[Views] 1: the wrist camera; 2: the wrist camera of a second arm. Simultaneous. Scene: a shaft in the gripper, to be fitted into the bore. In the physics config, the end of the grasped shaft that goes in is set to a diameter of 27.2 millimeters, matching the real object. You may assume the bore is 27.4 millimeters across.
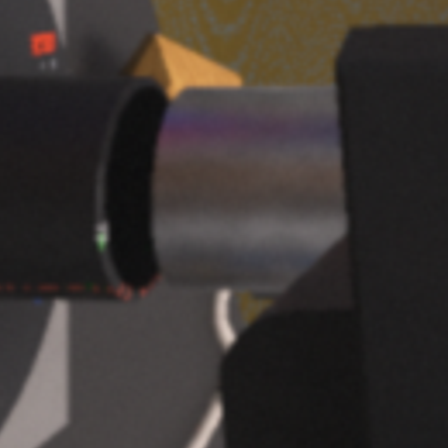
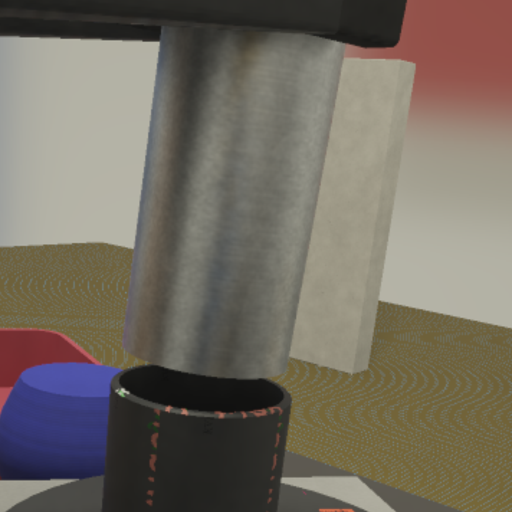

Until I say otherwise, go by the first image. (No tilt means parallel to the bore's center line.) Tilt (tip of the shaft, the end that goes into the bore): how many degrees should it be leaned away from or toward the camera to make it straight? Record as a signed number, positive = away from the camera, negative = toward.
3°
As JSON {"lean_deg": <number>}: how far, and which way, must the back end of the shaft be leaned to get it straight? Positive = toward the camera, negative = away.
{"lean_deg": 3}
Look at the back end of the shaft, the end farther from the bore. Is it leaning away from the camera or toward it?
Away
